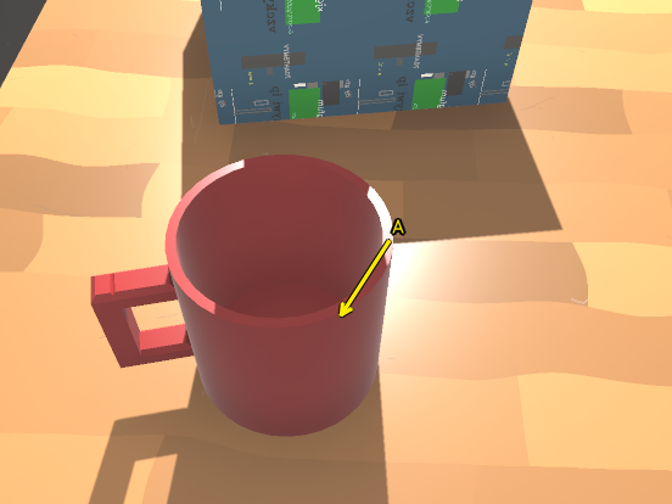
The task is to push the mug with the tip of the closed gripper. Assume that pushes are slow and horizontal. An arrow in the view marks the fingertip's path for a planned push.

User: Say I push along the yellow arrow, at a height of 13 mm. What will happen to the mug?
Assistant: It slides, and turns clockwise by about 20° (seen from above).
